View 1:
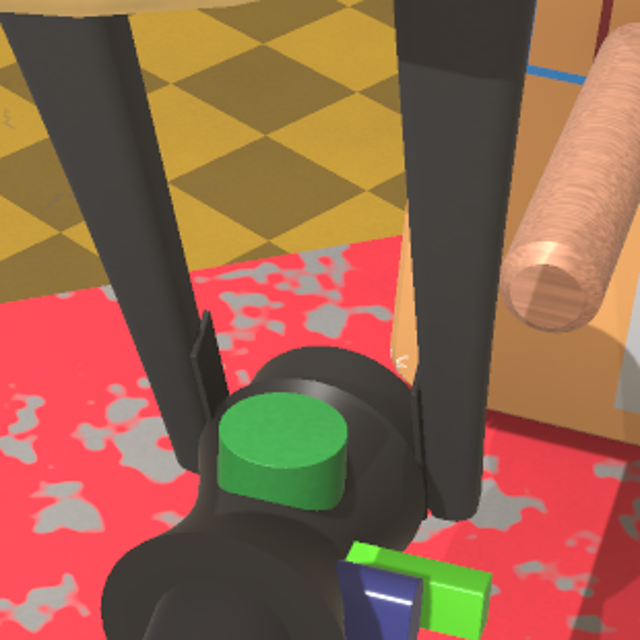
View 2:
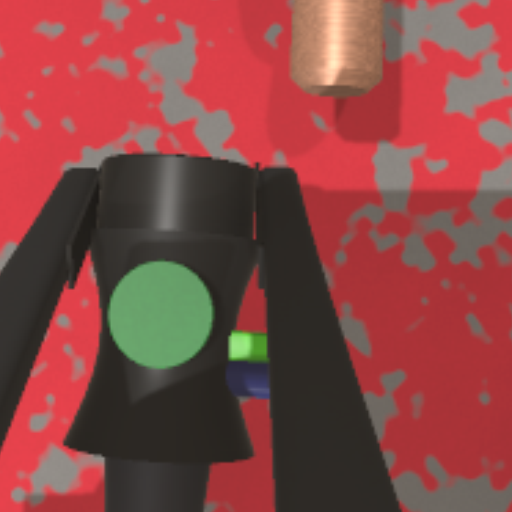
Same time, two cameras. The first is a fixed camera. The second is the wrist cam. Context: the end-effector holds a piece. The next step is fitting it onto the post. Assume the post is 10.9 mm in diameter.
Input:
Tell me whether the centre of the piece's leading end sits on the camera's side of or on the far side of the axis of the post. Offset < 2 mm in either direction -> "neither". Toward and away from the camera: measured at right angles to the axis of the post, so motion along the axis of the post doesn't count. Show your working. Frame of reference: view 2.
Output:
View 2: leading end at (180, 165), post at (335, 91)
View 1: leading end at (337, 428), post at (546, 296)
Let g be the gap along the axis, d the offset away from view 2's camera, and s the offset to the right in view 2
s ≈ -18.9 mm
In view 2 it looks 10.6 mm out along the axis: 0.98 g + 0.19 d + 0.02 s = 10.6
In view 1 it looks 20.9 mm out along the axis: 0.56 g + 0.81 d - 0.19 s = 20.9
Solving: g = 8.2 mm, d = 15.7 mm
Answer: Far side

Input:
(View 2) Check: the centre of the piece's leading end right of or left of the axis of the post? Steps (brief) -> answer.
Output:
Leading end at (180, 165), post at (335, 91)
Gap along the axis ≈ 8.0 mm
Pushed straight on, it lands at (184, 106)
Its miss has a component of 149.6 px left
Scale that way ≈ 7.91 px/mm
Offset = 149.6 / 7.91 = 18.9 mm
Answer: Left

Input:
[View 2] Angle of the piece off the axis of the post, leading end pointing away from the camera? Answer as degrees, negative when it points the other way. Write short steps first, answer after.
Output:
If it were straight, the piece would be seen about 84° from end-on
It's seen about 82° from end-on
Its tail end leans 84 - 82 = 2° towards the camera, so its leading end points away from the camera
Answer: 2
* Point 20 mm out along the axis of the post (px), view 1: (500, 407)
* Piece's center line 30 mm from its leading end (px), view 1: (242, 603)
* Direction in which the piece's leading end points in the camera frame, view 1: [0.31, -0.53, 0.79]
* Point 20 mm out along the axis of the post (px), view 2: (329, 263)
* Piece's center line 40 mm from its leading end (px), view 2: (156, 485)
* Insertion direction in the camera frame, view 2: [0.06, -0.98, 0.20]
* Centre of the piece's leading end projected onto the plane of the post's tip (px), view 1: (359, 386)
